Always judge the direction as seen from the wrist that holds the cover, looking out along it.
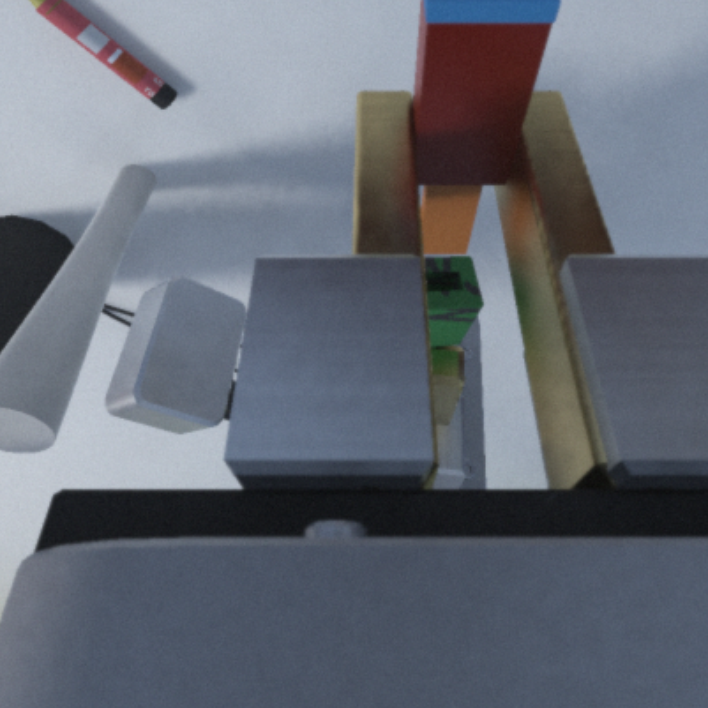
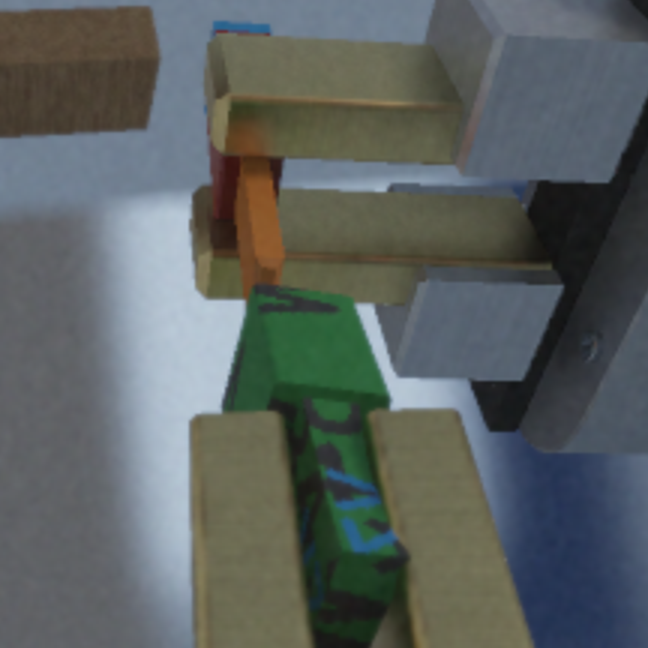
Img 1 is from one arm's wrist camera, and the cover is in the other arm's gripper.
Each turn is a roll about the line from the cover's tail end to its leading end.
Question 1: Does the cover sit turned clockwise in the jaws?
Yes
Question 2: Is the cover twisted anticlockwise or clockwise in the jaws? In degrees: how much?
11° clockwise
